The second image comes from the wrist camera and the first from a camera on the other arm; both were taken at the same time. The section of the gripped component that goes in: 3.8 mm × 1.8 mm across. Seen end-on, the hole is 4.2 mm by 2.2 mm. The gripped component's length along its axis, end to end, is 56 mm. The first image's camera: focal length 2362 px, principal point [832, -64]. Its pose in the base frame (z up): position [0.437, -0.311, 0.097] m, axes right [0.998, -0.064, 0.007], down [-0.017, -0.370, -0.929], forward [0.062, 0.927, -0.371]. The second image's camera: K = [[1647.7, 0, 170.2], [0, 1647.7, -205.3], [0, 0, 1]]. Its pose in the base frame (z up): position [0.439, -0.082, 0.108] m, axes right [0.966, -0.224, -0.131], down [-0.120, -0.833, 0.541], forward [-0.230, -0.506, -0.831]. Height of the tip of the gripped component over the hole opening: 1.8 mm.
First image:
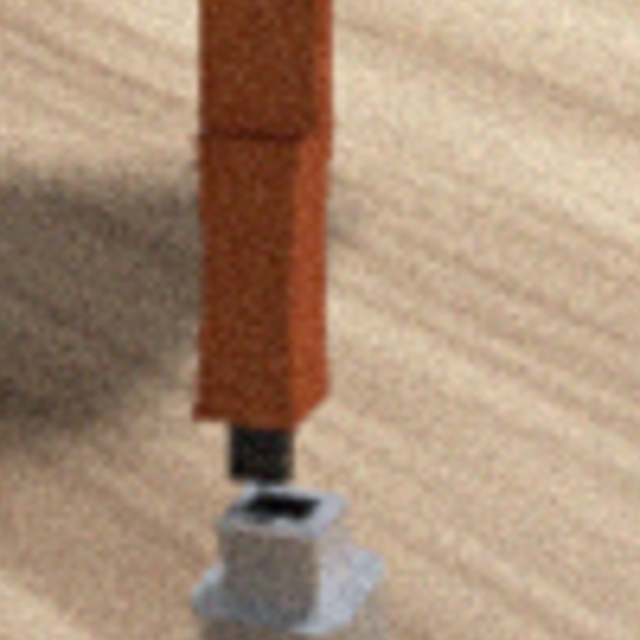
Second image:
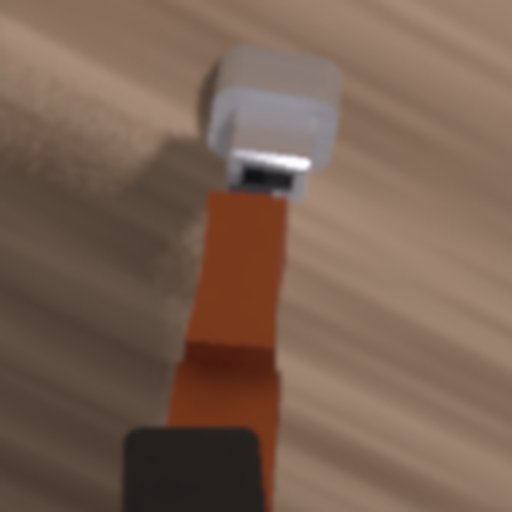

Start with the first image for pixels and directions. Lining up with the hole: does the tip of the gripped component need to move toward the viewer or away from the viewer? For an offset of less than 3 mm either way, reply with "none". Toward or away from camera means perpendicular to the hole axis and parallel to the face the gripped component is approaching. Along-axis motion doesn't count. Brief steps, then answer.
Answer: The first image: leading end at [261, 479], hole at [281, 505]
The second image: leading end at [251, 193], hole at [267, 179]
Let g be the gap along the axis, d the offset away from the first image's camera, and s the offset to the right in the first image
s ≈ -1.1 mm
In the first image it looks 1.8 mm out along the axis: 0.82 g + 0.57 d = 1.8
In the second image it looks 1.3 mm out along the axis: 0.72 g - 0.61 d - 0.32 s = 1.3
Solving: g = 1.8 mm, d = 0.6 mm
=> none

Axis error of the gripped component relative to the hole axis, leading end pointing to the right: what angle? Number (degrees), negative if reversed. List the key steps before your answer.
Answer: Leading end at [261, 479]
30 mm back along its center line: [267, 18]
If it were straight, that would be at [219, 49]
The difference has a component of 50.5 px to the right
At about 17.15 px/mm, that's 50.5 / 17.15 = 2.9 mm
Its back end leans asin(2.9 / 30) = 6° that way, so its leading end points to the left
=> -6

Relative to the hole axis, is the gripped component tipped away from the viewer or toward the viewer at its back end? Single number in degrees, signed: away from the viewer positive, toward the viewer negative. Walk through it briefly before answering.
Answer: If it were straight, the gripped component would be seen about 56° from end-on
It's seen about 67° from end-on
Its back end leans 67 - 56 = 11° away from the viewer, so its leading end points toward the viewer
=> +11
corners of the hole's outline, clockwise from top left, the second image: [244, 166], [293, 174], [289, 192], [241, 184]
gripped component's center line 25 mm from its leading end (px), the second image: [226, 399]
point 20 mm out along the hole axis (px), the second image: [245, 374]
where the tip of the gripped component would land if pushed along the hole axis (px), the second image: [253, 177]
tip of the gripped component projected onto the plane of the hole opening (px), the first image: [264, 503]
